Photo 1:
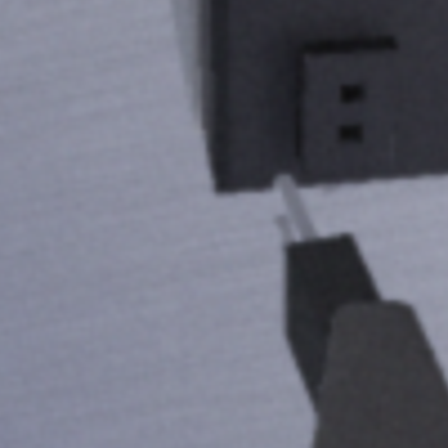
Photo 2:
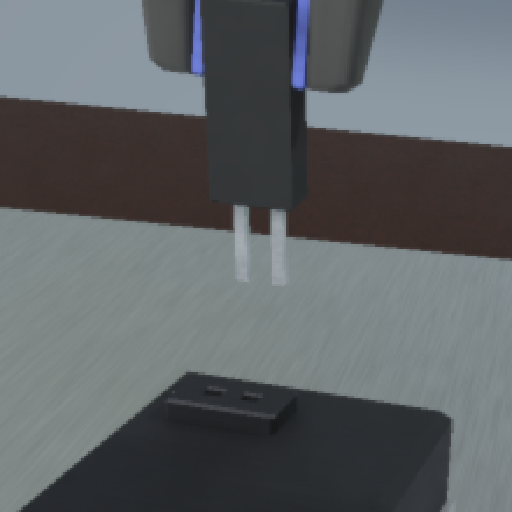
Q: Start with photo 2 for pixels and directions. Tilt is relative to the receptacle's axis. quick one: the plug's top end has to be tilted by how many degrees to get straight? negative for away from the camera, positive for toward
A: -7°
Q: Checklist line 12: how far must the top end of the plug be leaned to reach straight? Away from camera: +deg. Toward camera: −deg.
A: 7°
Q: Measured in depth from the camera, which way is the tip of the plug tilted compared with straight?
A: Away from the camera
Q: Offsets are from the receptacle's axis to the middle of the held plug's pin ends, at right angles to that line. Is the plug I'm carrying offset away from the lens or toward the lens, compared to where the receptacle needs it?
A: It's offset away from the lens.
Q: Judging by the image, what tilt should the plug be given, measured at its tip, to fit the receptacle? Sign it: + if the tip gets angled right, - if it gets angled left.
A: -3°
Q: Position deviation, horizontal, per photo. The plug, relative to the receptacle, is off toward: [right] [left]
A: Right
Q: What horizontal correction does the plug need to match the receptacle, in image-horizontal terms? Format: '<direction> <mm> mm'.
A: left 4 mm
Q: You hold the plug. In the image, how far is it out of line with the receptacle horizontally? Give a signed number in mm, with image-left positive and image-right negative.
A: -4 mm
